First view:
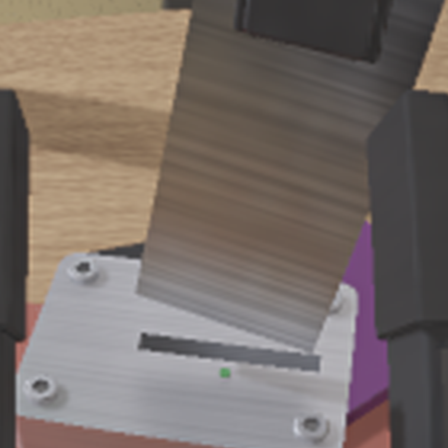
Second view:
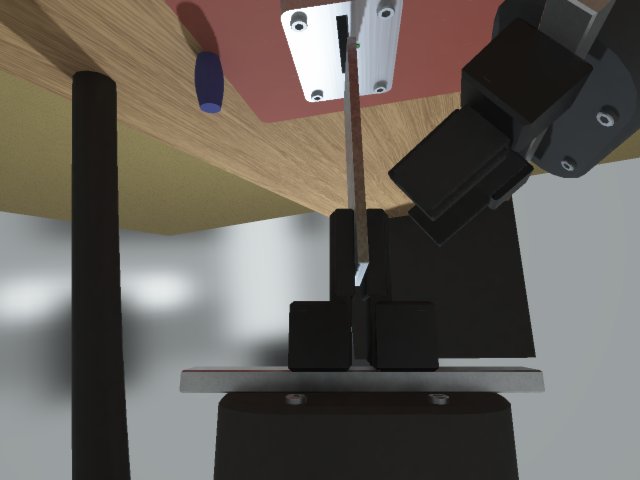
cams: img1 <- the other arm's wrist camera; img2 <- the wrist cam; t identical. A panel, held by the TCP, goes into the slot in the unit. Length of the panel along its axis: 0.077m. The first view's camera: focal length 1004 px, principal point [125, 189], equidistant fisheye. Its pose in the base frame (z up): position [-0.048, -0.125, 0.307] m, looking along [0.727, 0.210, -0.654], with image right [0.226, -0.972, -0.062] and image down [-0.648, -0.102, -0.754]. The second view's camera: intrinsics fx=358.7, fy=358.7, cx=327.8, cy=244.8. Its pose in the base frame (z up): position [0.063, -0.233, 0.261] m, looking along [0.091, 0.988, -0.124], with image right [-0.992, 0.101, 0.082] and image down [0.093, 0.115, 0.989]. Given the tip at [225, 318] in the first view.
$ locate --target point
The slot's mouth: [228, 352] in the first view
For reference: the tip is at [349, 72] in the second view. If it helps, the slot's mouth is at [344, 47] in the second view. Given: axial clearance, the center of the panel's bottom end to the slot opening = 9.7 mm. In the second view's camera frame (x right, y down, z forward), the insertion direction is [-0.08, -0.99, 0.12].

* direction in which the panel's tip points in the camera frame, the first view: [-0.13, 0.75, 0.65]
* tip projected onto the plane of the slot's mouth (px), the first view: [224, 355]
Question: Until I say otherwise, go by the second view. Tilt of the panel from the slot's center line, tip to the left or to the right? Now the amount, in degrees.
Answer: 2.1 degrees right
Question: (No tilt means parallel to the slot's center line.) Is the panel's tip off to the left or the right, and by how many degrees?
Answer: The right, 2.1°
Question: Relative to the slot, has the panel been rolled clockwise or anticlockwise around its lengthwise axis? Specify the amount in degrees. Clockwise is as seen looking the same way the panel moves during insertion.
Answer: 6.1 degrees clockwise
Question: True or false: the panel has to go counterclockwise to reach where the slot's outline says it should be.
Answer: True.
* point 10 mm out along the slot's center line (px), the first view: [229, 314]
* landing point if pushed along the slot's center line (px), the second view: [346, 48]
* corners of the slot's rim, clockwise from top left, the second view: [335, 16], [347, 14], [351, 72], [341, 73]
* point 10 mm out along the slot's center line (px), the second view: [346, 72]
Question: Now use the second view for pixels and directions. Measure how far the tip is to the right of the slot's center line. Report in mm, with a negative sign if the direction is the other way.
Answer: 0.8
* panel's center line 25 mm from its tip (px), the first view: [258, 208]
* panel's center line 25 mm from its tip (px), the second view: [351, 130]
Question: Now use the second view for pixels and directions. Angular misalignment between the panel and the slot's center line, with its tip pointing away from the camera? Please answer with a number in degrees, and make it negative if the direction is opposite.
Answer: 10.7
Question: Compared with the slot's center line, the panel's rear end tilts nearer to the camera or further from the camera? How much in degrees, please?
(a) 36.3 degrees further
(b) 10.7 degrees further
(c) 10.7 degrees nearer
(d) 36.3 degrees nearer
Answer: c
